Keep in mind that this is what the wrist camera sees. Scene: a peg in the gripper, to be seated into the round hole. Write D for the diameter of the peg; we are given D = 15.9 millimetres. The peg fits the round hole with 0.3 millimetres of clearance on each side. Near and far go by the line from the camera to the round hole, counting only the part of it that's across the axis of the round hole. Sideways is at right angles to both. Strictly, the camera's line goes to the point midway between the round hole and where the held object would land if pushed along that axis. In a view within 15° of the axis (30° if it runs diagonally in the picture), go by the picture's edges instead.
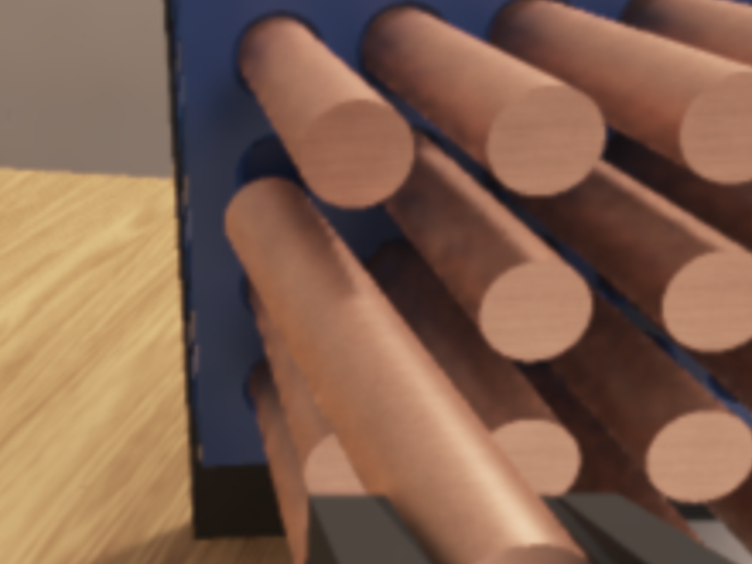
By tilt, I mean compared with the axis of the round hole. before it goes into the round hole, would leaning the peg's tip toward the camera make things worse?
yes

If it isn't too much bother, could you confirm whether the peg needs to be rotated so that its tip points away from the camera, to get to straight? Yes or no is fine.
Yes

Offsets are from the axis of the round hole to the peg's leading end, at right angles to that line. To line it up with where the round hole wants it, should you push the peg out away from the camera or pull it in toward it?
Push out

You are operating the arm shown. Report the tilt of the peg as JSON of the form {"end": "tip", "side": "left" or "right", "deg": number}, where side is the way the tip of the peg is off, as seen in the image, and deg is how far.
{"end": "tip", "side": "left", "deg": 4}

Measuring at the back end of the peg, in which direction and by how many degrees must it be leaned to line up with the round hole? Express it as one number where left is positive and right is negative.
+4°
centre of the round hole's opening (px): (280, 175)
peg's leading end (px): (268, 218)
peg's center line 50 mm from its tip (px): (358, 357)
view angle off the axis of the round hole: 19 deg
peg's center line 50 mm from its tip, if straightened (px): (317, 334)
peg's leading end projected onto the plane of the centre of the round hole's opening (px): (244, 161)
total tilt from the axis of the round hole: 8 deg
